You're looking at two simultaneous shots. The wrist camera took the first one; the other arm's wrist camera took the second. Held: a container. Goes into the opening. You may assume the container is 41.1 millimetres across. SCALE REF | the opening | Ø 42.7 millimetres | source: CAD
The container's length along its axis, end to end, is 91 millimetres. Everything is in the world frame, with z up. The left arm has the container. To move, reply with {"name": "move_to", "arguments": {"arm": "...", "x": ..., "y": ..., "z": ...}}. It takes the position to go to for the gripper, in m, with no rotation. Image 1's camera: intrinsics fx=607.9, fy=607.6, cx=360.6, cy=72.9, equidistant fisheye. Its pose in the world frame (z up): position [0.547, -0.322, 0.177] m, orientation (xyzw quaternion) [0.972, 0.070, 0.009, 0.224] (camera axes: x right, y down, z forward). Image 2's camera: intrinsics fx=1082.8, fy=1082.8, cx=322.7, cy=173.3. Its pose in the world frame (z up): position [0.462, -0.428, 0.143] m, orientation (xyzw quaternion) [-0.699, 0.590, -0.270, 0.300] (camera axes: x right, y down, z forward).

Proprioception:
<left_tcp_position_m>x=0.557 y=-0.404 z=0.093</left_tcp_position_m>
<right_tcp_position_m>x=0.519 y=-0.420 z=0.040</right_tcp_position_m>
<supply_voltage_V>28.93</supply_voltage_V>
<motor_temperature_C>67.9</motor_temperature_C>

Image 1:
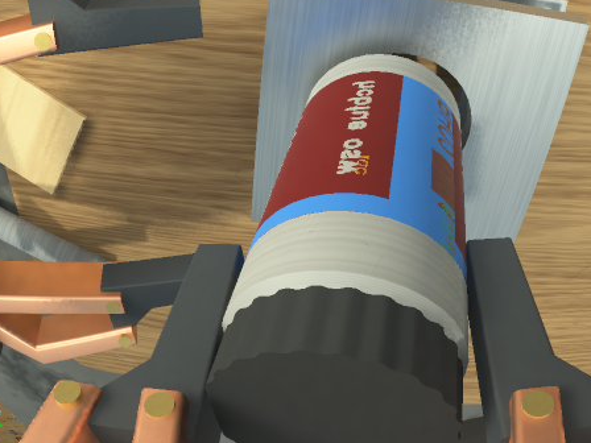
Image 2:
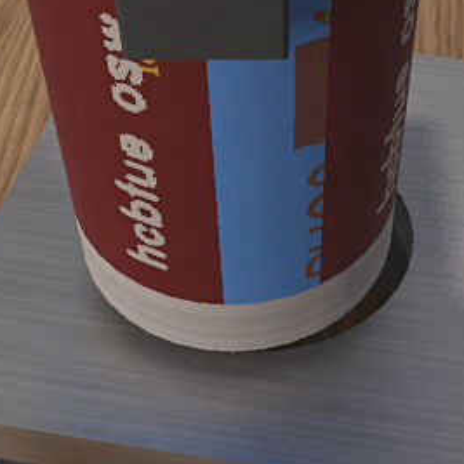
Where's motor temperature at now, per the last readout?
67.9 C
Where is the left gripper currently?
x=0.557 y=-0.404 z=0.093
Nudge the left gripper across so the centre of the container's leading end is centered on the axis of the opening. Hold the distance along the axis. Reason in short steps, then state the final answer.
Now at x=0.557 y=-0.404 z=0.093
Move by x=0.004 y=-0.002 z=0.000
x: 0.557 + 0.004 = 0.561
y: -0.404 - 0.002 = -0.406
z: 0.093 + 0.000 = 0.093
Answer: {"name": "move_to", "arguments": {"arm": "left", "x": 0.561, "y": -0.406, "z": 0.093}}
